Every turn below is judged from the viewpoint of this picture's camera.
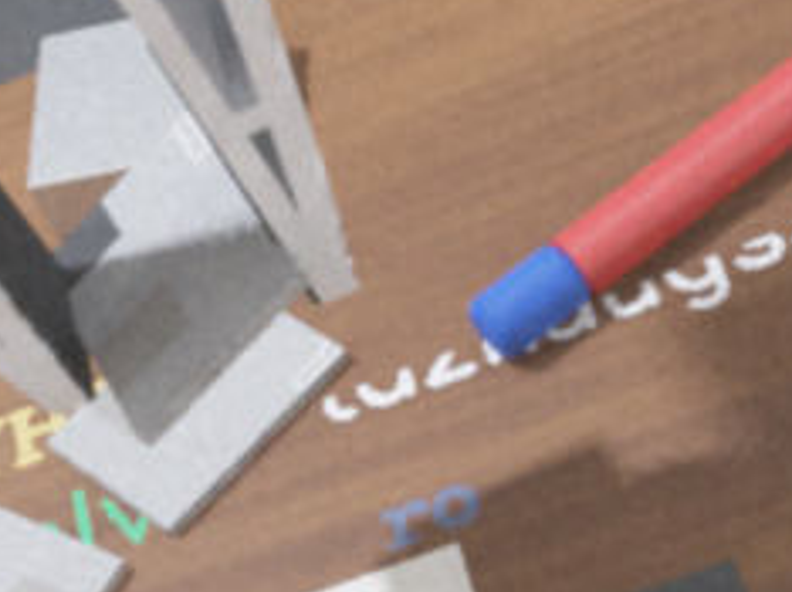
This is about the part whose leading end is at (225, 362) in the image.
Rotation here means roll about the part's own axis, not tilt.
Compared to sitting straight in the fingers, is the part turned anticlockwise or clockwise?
anticlockwise

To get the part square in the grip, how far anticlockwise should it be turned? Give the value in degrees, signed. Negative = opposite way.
-18
